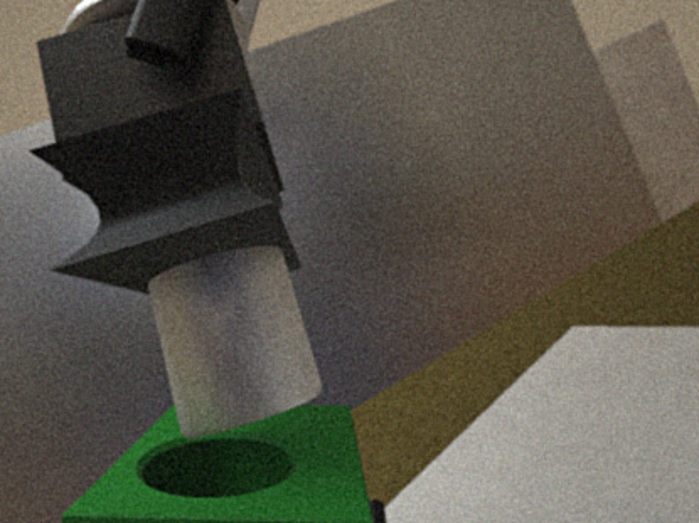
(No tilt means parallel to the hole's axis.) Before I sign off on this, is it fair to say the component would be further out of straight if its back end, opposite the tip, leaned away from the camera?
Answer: Yes

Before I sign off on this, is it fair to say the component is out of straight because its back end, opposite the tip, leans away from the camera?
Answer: Yes

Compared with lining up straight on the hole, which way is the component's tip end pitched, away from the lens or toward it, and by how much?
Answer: Toward the lens, 12.2°

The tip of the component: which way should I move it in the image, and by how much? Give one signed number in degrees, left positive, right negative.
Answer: 16.5°

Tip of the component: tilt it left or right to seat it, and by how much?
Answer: Left by 16.5°

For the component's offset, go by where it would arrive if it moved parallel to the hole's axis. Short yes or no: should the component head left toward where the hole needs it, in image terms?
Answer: Yes
